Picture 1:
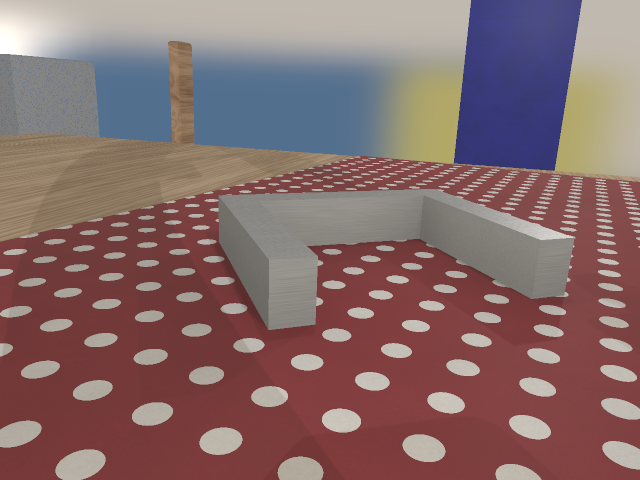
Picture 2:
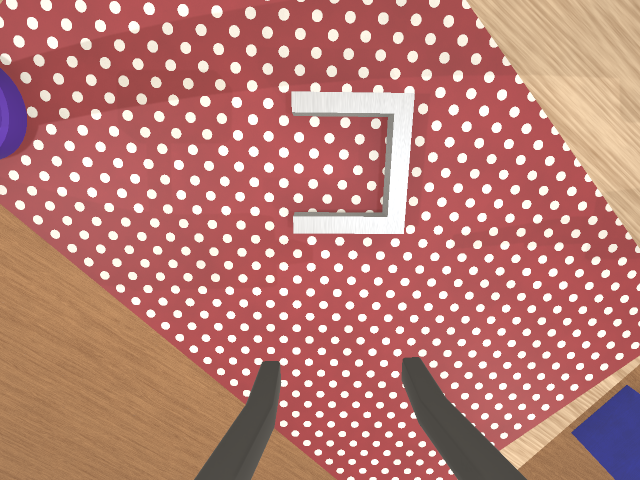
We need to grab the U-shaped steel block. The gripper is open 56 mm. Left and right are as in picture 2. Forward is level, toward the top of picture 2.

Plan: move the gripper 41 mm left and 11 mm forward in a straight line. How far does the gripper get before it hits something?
All the way
